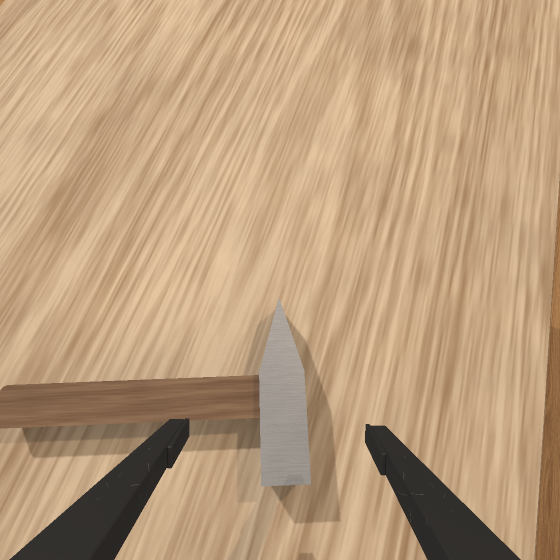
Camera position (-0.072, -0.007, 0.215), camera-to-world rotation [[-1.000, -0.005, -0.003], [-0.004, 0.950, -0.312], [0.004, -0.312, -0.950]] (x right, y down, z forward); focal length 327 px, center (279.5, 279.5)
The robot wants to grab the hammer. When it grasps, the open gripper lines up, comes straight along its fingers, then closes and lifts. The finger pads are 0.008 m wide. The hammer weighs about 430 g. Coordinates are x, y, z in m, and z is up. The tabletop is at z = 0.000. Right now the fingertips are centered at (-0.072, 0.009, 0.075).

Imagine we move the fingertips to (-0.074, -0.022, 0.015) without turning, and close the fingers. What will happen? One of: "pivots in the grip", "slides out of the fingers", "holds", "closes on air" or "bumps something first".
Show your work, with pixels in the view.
Open fingertips: (224, 358) and (340, 362)
Their height above the table: 0.015 m
Way in: clear.
The fingers overlap it by 0.012 m from their tips.
Width at the pads: 0.025 m
Once gripped, the pads press on it about 10° from head-on.
Weight: about 430 g
Center of mass: (269, 401)
The pads can hold that.
Answer: holds

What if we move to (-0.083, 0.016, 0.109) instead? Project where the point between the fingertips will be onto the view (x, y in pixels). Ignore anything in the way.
(316, 470)

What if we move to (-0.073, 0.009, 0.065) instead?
(279, 427)
